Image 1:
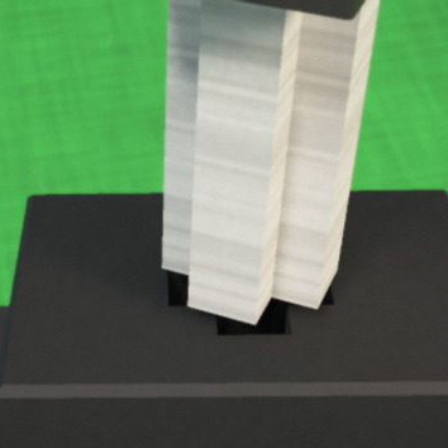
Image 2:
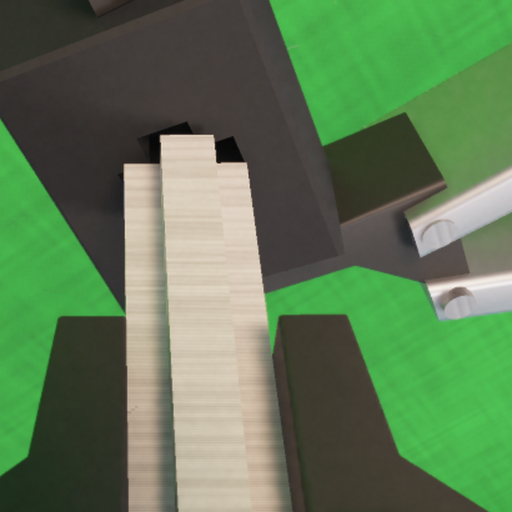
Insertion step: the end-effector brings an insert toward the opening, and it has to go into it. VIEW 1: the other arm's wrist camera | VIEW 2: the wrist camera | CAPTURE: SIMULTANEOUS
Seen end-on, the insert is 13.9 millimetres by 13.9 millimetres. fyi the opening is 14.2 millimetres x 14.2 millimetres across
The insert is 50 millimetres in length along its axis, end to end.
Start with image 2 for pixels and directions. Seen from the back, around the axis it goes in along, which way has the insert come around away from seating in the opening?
Clockwise

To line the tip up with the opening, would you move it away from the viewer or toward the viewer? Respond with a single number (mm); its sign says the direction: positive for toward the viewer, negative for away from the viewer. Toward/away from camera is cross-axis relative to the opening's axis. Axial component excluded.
0.0

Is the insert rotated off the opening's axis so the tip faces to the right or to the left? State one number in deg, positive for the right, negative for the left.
-1

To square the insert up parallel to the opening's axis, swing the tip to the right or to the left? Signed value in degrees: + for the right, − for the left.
1

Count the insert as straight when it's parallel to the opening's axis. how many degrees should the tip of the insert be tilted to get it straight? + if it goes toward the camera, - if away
+2°

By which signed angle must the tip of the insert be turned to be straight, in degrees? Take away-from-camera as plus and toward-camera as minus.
-2°

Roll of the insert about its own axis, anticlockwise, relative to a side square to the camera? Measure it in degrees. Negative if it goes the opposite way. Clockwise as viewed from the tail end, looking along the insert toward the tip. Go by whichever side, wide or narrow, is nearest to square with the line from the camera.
-5

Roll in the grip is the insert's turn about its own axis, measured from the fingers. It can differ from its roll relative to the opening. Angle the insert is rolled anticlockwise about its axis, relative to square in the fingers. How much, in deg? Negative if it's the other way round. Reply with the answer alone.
0
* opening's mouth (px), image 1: (248, 284)
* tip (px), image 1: (249, 269)
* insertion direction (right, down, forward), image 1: [0.02, 0.76, 0.64]
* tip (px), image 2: (184, 183)
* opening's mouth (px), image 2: (183, 174)
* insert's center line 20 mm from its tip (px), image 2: (192, 307)
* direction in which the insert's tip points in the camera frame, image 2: [0.02, -0.75, 0.66]
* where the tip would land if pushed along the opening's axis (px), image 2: (183, 174)
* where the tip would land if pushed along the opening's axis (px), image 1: (248, 284)

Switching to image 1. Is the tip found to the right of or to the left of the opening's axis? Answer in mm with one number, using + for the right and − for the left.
0.0
